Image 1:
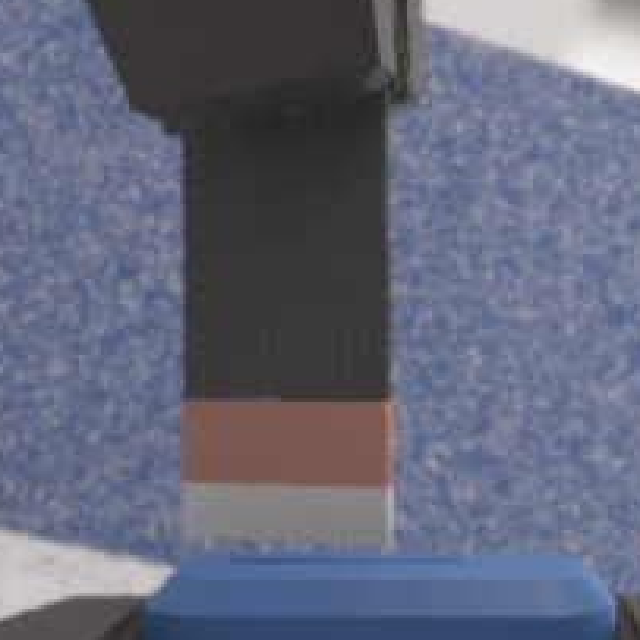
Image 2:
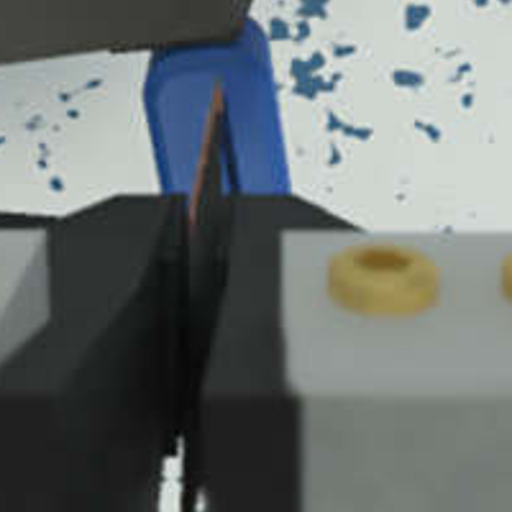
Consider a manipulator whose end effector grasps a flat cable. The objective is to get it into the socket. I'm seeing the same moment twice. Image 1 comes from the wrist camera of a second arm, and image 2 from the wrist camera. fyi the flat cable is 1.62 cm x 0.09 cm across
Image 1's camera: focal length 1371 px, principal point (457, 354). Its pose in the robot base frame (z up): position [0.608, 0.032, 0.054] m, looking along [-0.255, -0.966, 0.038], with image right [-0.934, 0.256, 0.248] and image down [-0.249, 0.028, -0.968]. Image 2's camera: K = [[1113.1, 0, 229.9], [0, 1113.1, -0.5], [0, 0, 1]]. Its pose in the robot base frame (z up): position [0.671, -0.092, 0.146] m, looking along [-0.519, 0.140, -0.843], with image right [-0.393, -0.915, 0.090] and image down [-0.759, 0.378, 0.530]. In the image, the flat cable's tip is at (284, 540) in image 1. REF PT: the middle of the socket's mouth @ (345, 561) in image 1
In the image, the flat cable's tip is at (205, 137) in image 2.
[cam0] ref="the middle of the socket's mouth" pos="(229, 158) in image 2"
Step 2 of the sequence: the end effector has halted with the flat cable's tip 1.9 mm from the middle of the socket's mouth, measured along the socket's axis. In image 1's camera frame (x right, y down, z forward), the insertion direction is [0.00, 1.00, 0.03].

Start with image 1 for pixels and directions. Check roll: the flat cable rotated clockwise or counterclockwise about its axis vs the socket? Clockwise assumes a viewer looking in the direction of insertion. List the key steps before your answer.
Across its tip, its midline runs from (185, 536) to (390, 545)
Matched to the socket, that would run from (171, 541) to (398, 540)
So it's rolled about 20° clockwise
Answer: clockwise
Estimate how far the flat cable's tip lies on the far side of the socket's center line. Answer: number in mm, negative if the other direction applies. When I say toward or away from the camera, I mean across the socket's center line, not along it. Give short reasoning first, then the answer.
Image 1: tip at (284, 540), socket at (345, 561)
Image 2: tip at (205, 137), socket at (229, 158)
Let g be the gap along the axis, d the offset away from image 1's camera, and s the offset to the right in image 1
s ≈ -4.3 mm
In image 1 it looks 1.5 mm out along the axis: 0.98 g + 0.18 d = 1.5
In image 2 it looks -2.9 mm across the axis (right is positive): 0.96 d + 0.29 s = -2.9
Solving: g = 1.8 mm, d = -1.7 mm
Answer: -1.7
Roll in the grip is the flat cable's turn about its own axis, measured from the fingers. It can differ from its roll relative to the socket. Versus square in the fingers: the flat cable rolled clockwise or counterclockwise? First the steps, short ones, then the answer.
Across its tip, its midline runs from (185, 536) to (390, 545)
Square in the fingers, that would run from (175, 539) to (397, 542)
So it's rolled about 12° clockwise
Answer: clockwise
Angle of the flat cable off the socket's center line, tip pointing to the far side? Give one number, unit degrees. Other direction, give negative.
-2
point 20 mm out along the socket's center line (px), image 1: (345, 287)
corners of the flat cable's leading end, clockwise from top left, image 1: (182, 536), (188, 535), (392, 544), (387, 546)
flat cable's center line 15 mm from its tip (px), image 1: (283, 330)
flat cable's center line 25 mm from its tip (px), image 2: (203, 244)
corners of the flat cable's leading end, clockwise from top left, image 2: (214, 74), (221, 75), (196, 197), (189, 196)
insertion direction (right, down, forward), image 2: [0.01, -0.32, 0.95]
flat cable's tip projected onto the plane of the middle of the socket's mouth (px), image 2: (205, 130)
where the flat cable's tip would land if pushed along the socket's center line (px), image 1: (285, 566)
